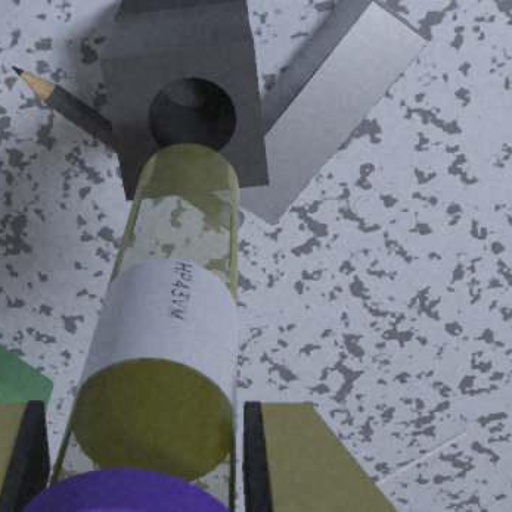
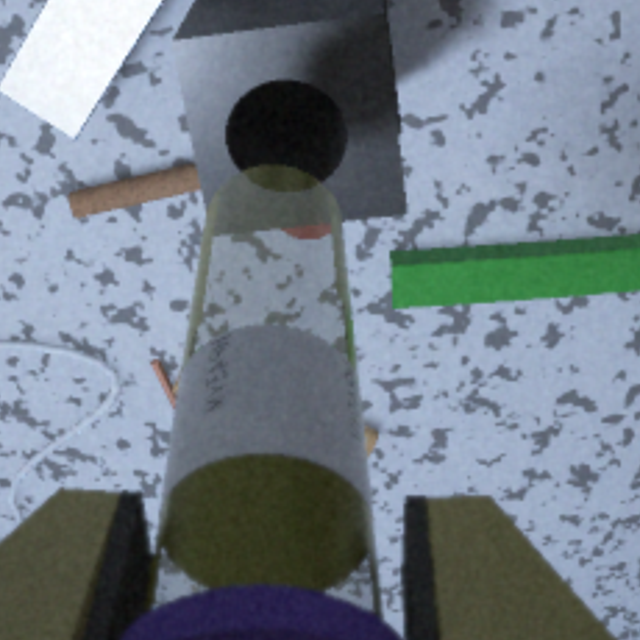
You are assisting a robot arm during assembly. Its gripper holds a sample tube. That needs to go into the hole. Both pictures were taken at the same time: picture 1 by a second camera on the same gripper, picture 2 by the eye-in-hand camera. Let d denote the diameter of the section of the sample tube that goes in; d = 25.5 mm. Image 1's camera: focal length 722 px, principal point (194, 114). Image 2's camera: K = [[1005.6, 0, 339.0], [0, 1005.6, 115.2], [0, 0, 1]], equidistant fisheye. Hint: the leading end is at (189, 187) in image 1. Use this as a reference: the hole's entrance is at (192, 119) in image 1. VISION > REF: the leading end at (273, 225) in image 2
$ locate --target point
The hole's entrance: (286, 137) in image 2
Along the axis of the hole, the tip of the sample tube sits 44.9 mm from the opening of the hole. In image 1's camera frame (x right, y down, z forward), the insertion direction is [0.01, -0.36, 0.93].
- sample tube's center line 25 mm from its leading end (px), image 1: (181, 238)
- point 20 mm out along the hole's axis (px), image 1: (191, 145)
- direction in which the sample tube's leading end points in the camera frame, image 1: [0.06, -0.36, 0.93]
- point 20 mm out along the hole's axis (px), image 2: (280, 174)
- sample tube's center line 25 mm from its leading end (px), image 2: (271, 295)
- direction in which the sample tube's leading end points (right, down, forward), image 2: [-0.04, -0.36, 0.93]
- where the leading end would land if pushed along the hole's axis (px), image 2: (287, 133)
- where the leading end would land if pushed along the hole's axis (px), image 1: (191, 122)

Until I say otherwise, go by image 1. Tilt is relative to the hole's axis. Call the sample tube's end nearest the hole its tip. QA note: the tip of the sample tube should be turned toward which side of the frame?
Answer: Left

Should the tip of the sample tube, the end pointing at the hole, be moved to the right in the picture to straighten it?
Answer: No

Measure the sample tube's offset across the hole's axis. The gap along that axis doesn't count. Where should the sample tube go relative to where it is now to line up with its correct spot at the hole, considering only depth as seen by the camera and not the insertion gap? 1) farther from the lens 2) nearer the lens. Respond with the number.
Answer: 2

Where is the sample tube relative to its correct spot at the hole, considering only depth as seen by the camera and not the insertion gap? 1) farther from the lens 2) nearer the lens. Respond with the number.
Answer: 1
